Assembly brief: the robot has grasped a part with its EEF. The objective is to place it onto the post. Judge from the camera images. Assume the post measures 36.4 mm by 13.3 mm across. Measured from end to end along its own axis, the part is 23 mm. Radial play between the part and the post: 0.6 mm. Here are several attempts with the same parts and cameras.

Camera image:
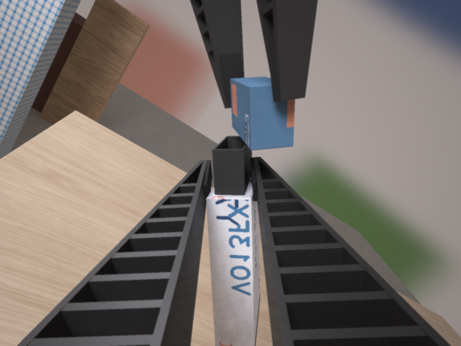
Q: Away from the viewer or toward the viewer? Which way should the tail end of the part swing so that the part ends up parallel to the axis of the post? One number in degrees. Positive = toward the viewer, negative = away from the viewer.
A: -6

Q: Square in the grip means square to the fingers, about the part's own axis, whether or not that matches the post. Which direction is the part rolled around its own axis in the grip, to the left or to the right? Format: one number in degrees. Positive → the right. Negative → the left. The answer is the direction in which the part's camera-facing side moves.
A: -13

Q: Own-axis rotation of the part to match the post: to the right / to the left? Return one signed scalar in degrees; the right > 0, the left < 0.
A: -19

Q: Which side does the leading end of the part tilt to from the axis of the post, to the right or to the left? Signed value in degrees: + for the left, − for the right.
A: 0

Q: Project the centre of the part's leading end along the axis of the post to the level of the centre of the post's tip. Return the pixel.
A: [258, 144]

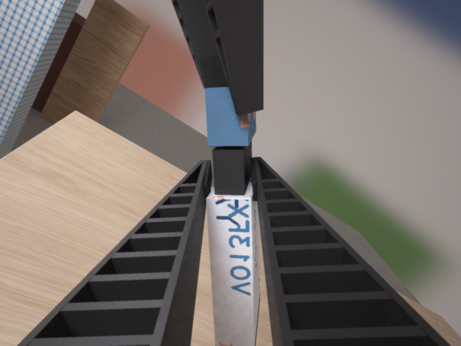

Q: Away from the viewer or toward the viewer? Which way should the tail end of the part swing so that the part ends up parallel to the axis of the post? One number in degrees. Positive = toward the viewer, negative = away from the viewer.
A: 0

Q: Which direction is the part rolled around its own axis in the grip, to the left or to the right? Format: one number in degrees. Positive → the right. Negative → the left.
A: -24

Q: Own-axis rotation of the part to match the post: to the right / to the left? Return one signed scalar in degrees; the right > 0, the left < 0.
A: 0

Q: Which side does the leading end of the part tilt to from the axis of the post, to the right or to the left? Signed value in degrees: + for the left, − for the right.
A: 0

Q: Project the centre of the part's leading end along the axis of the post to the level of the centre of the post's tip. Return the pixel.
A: [235, 141]

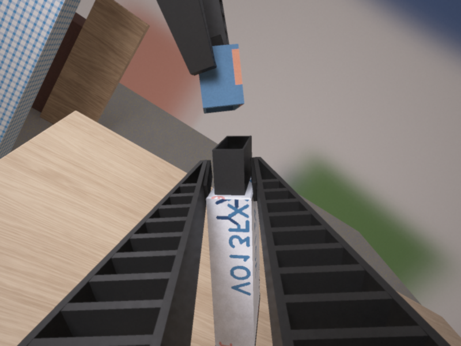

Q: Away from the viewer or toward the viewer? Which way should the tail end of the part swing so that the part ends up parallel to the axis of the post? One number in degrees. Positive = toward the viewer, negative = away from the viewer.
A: 7

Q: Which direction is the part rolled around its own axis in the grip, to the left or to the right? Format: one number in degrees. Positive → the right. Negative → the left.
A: 14

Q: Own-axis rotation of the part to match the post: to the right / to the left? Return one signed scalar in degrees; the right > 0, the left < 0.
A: -14

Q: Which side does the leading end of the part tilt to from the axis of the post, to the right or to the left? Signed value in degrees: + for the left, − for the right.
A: -4

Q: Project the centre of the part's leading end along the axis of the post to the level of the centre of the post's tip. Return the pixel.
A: [222, 141]

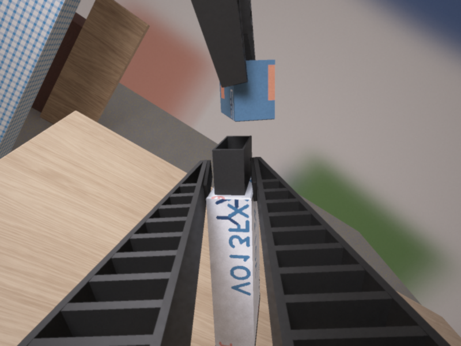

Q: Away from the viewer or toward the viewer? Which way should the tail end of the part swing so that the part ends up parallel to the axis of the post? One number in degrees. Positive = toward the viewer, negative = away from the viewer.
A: -1

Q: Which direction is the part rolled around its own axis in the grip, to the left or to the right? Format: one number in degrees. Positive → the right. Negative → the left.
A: 19

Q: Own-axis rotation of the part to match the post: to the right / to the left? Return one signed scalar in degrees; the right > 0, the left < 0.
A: -19

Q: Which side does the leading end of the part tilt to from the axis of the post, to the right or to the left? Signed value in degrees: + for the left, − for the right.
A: 0

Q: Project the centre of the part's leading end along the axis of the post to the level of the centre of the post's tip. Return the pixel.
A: [245, 140]

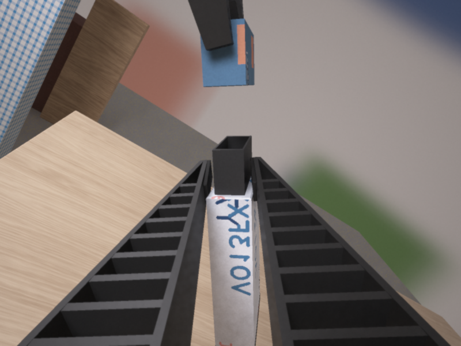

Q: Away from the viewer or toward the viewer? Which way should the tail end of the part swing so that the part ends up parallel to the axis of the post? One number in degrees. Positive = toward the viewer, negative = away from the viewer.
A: 0

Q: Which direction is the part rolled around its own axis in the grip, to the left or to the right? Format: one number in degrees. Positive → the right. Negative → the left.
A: 0

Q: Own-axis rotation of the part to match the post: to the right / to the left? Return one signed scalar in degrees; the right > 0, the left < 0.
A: 0

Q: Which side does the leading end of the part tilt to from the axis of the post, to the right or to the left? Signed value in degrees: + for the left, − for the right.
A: 0

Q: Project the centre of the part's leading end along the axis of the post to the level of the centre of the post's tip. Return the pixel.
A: [234, 142]

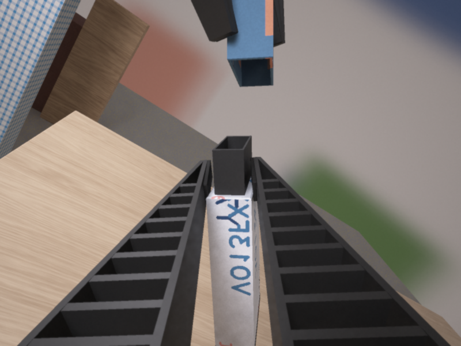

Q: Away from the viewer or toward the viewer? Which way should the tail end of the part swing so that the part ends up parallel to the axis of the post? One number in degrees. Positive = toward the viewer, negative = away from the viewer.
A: 15

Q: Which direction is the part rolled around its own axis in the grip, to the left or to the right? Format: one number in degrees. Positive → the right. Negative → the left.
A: 23

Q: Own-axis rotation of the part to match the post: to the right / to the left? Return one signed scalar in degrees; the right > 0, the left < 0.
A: -1

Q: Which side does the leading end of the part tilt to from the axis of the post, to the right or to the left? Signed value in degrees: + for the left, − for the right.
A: 1

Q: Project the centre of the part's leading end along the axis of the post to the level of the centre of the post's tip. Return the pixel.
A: [254, 143]
